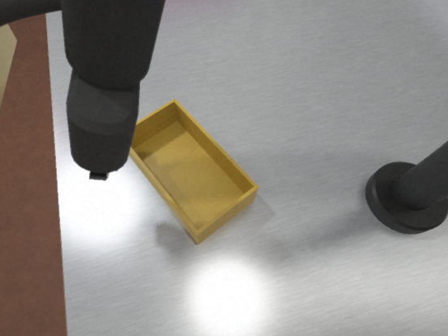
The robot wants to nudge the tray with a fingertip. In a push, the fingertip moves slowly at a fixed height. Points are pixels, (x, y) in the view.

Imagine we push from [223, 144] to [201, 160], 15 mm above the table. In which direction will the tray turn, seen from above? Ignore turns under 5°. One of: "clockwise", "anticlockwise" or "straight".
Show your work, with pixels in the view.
In the view, it goes mostly left.
The center of mass is at [186, 170].
The push's line passes through the center of mass.
Pushing left, through the center of mass, slides it with almost no turn.
Answer: straight
